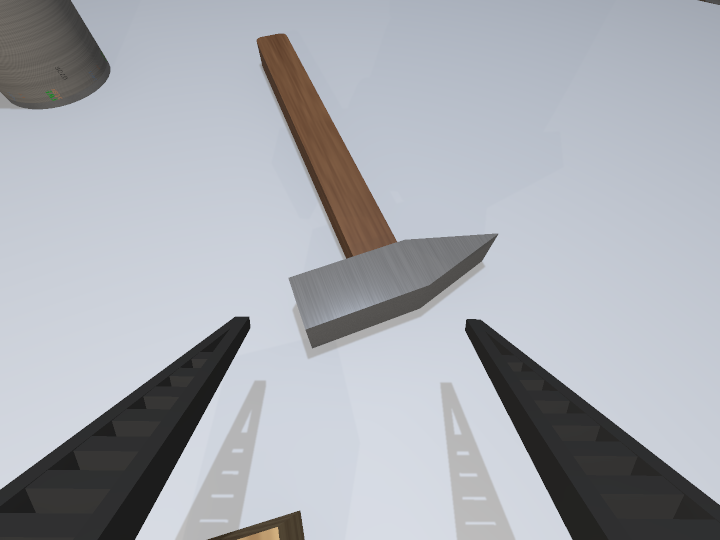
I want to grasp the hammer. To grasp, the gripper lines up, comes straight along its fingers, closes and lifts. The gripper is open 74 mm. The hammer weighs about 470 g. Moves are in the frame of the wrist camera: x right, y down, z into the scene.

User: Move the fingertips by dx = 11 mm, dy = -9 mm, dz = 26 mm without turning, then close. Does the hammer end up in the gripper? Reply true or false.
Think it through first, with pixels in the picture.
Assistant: Open fingertips: [295, 290] and [473, 292]
Their height above the table: 31 mm
Way in: clear.
Between the pads: nothing. They close 5 mm to the side of it.
Answer: false

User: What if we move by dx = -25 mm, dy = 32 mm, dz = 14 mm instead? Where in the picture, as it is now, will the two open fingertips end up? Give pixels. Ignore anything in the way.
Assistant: [194, 400] and [388, 402]

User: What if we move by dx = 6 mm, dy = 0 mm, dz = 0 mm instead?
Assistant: [268, 322] and [484, 324]
